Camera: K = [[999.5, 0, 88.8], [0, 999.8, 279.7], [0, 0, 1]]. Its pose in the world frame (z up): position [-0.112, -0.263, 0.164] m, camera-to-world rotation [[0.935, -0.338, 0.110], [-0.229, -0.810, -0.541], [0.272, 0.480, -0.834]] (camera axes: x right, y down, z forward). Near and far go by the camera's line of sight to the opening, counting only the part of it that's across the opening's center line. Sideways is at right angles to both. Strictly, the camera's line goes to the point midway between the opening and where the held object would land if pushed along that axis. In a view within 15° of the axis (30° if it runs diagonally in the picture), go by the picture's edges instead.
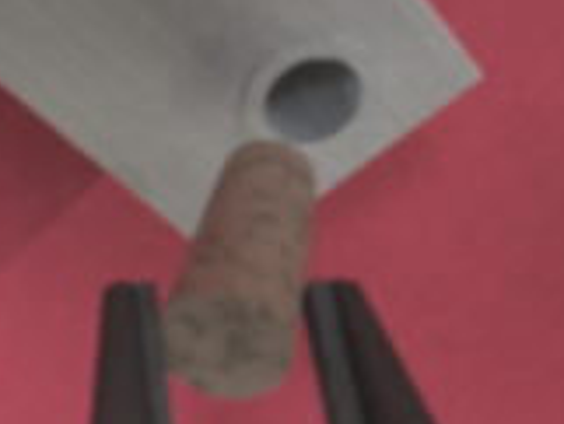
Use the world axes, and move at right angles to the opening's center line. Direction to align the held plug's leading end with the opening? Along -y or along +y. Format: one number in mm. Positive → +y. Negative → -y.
1.5

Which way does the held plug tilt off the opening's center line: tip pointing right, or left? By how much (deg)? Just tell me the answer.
17° right

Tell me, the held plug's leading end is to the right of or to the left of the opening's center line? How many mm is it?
8.8 mm left

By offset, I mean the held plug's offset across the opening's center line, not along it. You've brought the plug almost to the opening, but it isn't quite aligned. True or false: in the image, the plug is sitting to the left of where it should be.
True

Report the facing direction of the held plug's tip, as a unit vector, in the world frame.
[0.54, 0.00, -0.84]

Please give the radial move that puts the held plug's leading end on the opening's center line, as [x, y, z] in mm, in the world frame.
[8.4, 1.5, 2.3]

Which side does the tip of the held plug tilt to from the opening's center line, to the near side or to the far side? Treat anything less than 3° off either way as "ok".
far side

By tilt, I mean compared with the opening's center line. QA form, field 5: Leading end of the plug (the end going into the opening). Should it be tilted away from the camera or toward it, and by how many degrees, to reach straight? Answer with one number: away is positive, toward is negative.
-13°

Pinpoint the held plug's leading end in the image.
(267, 182)

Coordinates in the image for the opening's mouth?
(312, 102)

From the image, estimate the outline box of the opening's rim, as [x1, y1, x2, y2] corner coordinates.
[263, 57, 362, 143]

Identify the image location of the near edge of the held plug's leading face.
(253, 141)

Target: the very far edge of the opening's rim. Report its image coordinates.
(327, 139)

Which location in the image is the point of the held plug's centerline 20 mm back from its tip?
(242, 277)

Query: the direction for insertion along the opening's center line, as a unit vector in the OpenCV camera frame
[-0.08, -0.66, 0.75]

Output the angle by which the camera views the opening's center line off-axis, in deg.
35

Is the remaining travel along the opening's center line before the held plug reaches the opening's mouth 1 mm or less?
no

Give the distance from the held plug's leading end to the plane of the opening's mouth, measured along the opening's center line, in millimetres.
12.5

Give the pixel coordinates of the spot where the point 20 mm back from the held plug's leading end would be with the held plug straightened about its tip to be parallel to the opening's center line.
(307, 290)

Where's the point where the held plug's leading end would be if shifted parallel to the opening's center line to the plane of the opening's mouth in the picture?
(247, 126)

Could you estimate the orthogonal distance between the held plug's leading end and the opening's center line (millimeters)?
8.9
